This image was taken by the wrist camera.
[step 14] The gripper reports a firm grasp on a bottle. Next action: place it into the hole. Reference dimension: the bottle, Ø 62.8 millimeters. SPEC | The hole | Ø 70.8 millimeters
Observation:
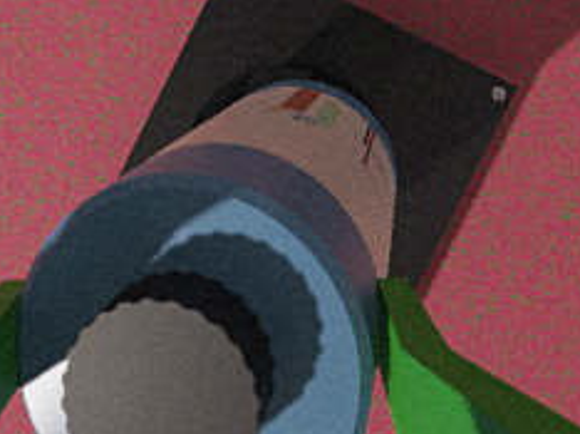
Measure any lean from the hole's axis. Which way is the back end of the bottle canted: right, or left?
It's canted left.

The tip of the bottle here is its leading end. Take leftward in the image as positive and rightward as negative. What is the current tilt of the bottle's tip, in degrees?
-11°

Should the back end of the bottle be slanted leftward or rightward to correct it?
It should be slanted rightward.

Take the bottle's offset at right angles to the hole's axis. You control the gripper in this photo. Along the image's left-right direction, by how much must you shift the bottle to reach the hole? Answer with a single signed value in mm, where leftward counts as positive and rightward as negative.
+5 mm

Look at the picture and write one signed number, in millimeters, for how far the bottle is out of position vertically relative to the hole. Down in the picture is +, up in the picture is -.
-3 mm

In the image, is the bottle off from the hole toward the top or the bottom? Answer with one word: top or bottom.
top

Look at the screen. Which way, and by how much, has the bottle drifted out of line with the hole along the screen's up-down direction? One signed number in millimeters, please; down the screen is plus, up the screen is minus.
-3 mm
